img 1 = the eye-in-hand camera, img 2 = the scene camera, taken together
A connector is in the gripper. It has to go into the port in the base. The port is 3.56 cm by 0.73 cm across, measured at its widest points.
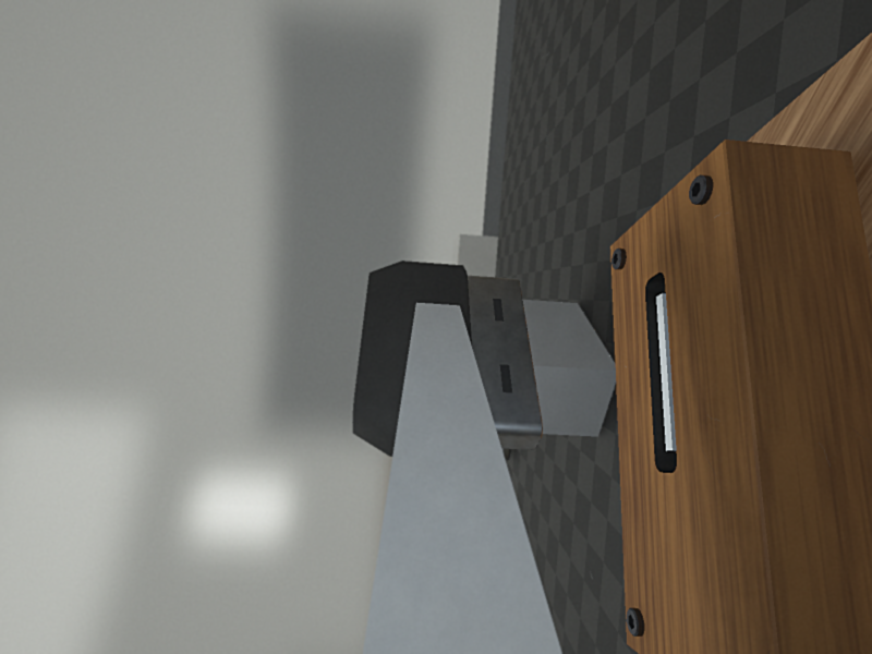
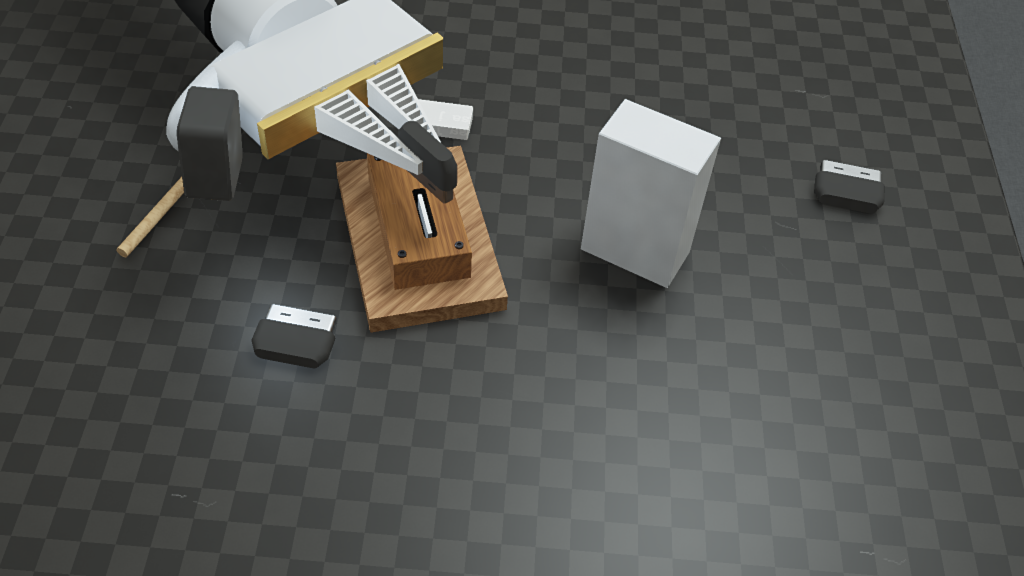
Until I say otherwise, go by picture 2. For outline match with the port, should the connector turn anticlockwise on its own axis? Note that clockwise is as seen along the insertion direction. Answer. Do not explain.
no
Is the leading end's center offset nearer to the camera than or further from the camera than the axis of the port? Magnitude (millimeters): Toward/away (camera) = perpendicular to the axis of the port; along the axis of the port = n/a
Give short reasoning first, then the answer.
Picture 2: leading end at (427, 182), port at (424, 212)
Picture 1: leading end at (525, 355), port at (659, 369)
Let g be the gap along the axis, d the offset away from picture 2's camera, and s the offset to the right in picture 2
s ≈ 1.7 mm
In picture 2 it looks 15.4 mm out along the axis: 0.67 g + 0.74 d = 15.4
In picture 1 it looks -1.0 mm across the axis (down is positive): 1.0 d = -1.0
Solving: g = 24.1 mm, d = -1.0 mm
Final answer: 1.0 mm nearer
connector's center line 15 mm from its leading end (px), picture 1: (442, 350)
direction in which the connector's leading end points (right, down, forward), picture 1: [1.00, 0.06, 0.07]
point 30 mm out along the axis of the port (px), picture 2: (424, 172)
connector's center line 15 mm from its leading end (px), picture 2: (427, 161)
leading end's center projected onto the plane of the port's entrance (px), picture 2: (428, 214)
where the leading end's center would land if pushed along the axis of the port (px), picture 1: (655, 363)
